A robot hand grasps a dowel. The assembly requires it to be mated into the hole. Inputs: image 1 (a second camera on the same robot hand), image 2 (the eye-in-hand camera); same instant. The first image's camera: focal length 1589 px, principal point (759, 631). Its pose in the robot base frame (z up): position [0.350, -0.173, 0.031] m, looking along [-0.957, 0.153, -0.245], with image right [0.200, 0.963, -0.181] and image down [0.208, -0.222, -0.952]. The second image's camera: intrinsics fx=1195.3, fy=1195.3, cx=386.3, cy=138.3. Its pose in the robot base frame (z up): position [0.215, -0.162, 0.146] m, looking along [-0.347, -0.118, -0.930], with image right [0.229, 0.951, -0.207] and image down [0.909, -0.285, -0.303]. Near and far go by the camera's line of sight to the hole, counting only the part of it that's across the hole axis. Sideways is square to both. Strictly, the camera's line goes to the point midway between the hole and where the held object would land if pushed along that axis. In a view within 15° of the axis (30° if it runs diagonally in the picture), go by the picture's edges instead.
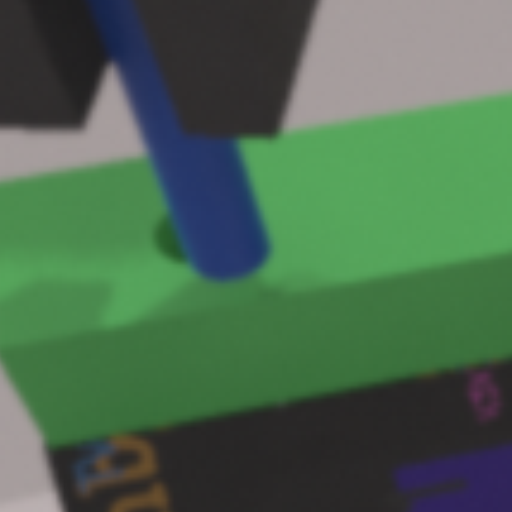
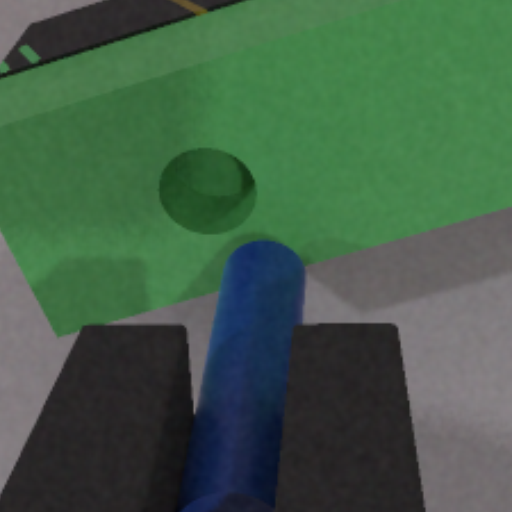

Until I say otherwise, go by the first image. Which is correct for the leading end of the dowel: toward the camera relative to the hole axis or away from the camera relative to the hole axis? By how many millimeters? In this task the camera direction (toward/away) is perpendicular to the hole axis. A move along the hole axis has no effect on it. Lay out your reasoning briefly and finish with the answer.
The first image: tip at (229, 251), hole at (201, 231)
The second image: tip at (264, 276), hole at (207, 192)
Let g be the gap along the axis, d the offset away from the first image's camera, and s the offset to the right in the first image
s ≈ 1.8 mm
In the first image it looks -2.5 mm out along the axis: 0.75 g + 0.66 d = -2.5
In the second image it looks 6.6 mm out along the axis: 0.48 g - 0.64 d - 0.6 s = 6.6
Solving: g = 4.4 mm, d = -8.7 mm
=> toward, 8.7 mm
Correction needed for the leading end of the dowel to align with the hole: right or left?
left
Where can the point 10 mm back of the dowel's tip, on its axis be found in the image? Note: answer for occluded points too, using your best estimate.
(201, 170)
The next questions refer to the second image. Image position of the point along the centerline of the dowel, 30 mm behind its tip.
(236, 488)
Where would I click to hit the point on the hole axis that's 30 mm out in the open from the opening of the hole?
(159, 380)
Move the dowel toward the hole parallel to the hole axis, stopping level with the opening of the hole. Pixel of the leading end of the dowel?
(268, 253)
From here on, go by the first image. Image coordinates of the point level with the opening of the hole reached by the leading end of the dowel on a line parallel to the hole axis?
(241, 283)
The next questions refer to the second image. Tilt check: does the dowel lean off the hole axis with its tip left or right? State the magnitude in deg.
0 deg
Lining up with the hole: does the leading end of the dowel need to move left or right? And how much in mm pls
left, 6.9 mm
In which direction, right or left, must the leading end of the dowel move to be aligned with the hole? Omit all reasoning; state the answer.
left
